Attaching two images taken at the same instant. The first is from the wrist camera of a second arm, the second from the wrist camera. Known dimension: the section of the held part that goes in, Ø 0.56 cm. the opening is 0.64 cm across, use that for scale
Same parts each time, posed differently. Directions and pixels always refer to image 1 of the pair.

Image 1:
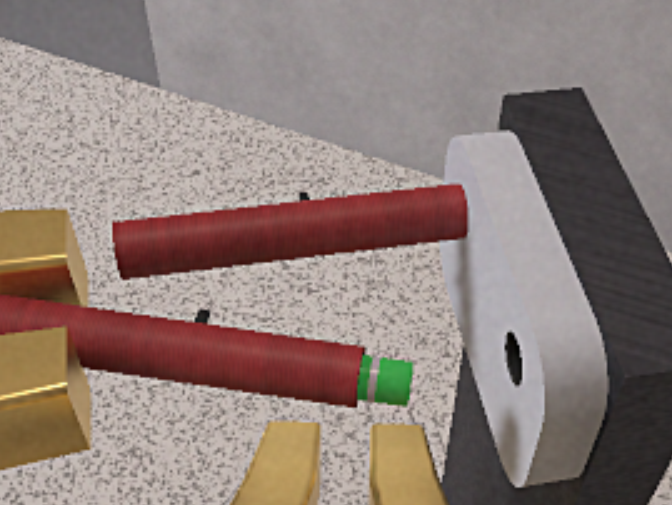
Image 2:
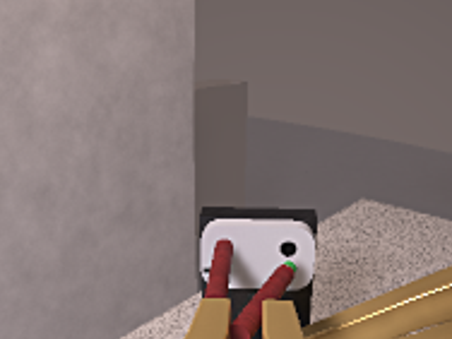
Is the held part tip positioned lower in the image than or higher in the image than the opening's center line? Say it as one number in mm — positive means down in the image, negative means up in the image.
1.3
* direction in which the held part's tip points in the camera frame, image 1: [0.99, 0.14, -0.03]

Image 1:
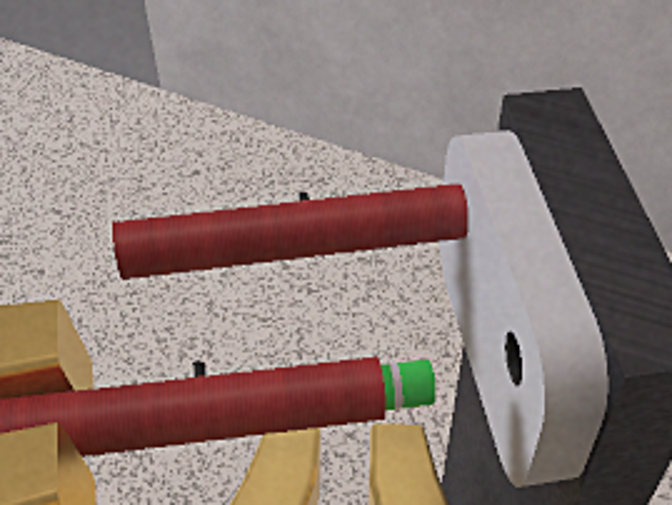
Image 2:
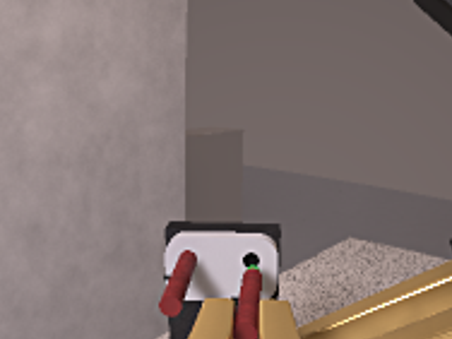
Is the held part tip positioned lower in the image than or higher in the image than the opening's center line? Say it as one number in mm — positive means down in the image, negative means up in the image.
1.4
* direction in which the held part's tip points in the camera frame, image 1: [0.98, -0.11, 0.14]

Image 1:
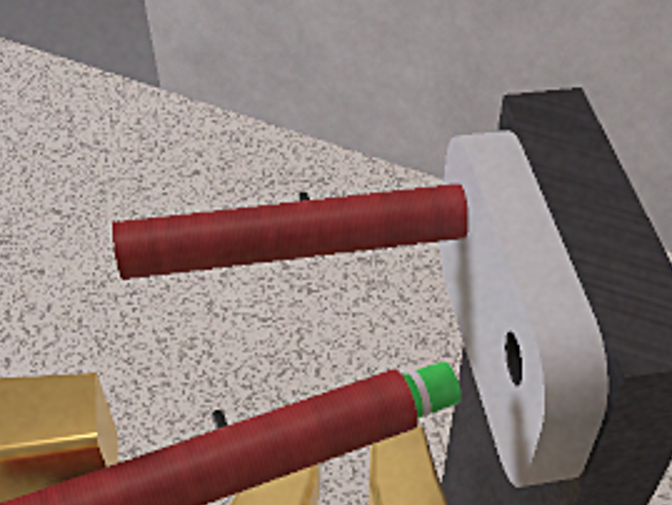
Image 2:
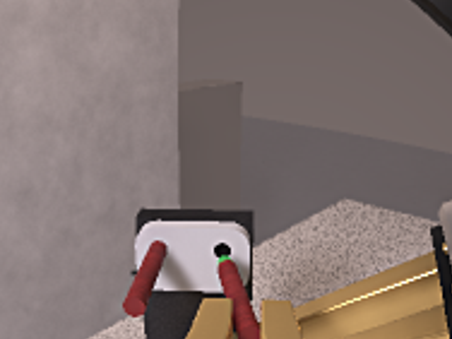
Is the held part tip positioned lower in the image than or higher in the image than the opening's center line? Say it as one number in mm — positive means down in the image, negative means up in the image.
1.7
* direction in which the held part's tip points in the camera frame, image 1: [0.91, -0.31, 0.27]
